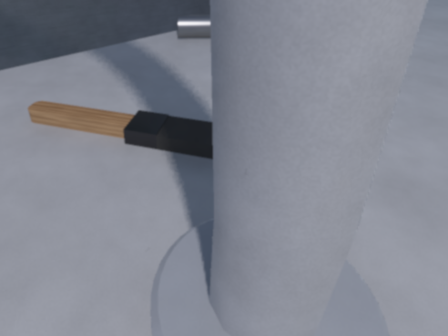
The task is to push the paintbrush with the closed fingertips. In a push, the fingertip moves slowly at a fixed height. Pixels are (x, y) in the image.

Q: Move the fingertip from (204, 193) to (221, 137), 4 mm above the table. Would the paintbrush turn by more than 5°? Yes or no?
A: Yes
